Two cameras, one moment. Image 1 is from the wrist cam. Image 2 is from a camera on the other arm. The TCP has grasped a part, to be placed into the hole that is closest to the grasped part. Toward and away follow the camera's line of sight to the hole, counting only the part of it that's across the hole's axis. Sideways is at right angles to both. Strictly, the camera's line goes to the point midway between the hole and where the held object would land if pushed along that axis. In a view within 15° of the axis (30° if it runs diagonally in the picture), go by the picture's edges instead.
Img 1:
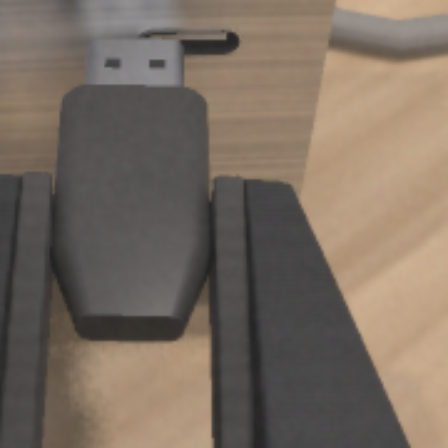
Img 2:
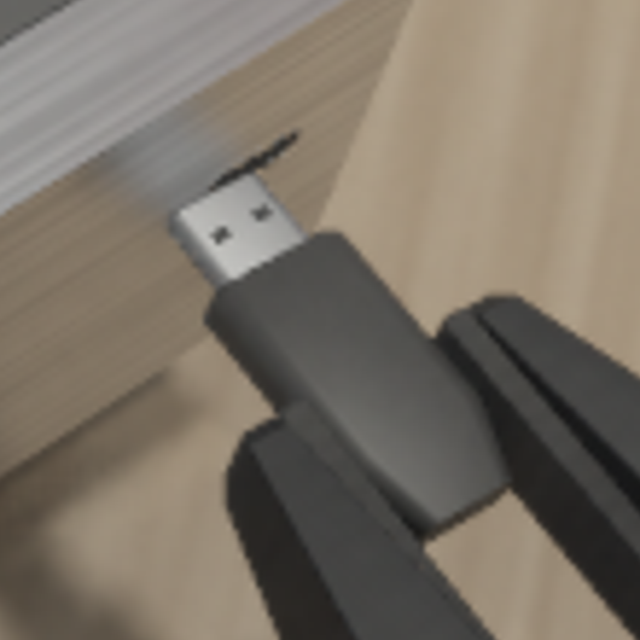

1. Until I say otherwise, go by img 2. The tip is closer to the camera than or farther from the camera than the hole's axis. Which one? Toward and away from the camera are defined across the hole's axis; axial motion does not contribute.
closer
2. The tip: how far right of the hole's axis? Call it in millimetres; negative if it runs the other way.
-4.0
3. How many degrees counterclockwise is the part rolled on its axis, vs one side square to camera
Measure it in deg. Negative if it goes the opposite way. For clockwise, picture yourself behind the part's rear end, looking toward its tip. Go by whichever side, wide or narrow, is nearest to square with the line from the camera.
-29
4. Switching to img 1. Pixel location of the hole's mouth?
(189, 43)
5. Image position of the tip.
(135, 47)
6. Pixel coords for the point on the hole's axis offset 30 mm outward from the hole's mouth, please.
(228, 334)
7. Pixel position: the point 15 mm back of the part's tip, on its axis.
(132, 180)
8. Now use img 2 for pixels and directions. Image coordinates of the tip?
(209, 199)
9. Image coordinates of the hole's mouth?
(253, 164)
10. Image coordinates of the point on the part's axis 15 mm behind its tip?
(340, 359)
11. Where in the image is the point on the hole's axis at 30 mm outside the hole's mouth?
(549, 471)
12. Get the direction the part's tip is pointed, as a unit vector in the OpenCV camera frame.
[-0.52, -0.73, 0.45]
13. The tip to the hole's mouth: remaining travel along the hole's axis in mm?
0.5 mm
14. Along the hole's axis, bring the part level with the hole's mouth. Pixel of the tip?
(205, 194)
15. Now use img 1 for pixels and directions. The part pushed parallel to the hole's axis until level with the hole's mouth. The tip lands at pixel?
(135, 43)
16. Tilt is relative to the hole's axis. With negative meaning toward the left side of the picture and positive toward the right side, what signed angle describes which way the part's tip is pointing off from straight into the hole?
+4°
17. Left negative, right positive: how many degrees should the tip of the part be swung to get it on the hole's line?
-4°
